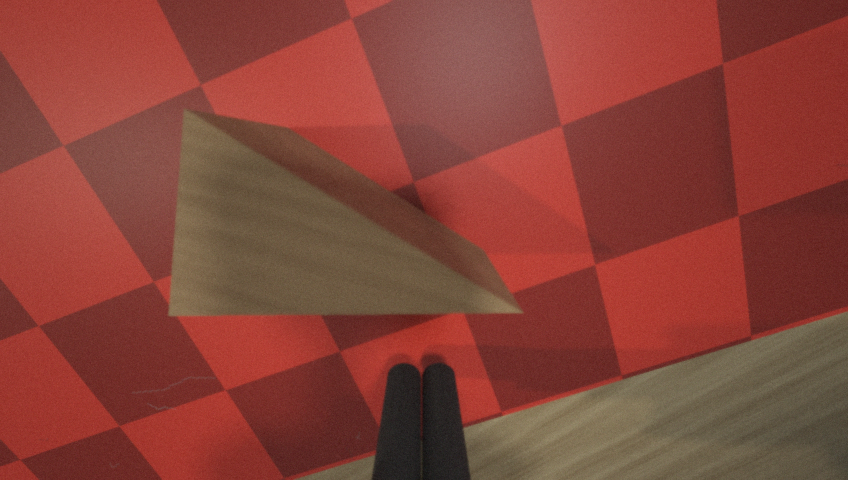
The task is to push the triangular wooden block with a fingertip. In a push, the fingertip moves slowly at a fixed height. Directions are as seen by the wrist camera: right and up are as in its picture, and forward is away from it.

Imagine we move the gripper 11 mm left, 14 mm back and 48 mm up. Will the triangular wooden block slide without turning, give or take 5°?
No

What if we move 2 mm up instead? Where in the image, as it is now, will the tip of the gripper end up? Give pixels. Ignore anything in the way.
[421, 371]

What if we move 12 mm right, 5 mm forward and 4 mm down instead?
[459, 383]
